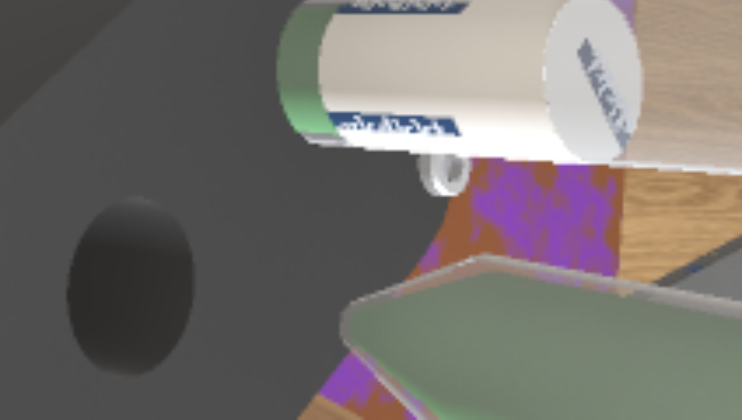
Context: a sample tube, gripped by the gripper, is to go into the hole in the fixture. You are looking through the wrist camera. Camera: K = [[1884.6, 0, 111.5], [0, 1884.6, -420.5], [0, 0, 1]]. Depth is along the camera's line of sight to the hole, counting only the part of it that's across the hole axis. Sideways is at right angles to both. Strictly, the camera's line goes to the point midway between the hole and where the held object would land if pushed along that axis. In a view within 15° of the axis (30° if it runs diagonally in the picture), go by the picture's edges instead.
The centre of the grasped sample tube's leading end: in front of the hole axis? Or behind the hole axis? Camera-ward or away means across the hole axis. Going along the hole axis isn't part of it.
Behind
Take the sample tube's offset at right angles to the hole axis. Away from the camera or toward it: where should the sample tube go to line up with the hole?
Toward it
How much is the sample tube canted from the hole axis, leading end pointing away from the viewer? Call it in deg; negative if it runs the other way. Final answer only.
0
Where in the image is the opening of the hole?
(132, 286)
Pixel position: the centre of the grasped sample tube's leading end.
(355, 324)
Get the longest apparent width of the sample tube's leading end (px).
48 px
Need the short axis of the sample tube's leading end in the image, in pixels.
31 px
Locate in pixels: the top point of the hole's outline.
(145, 198)
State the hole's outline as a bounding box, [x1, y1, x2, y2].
[67, 197, 194, 377]
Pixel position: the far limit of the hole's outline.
(193, 296)
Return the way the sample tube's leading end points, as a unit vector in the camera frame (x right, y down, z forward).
[-0.63, 0.12, 0.76]
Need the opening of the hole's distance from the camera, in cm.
17.3 cm
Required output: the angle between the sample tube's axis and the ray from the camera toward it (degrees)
48°
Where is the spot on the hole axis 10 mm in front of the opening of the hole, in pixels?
(212, 299)
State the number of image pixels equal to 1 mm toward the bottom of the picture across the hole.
12.4
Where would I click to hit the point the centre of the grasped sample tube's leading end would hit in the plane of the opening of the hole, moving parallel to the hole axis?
(150, 290)
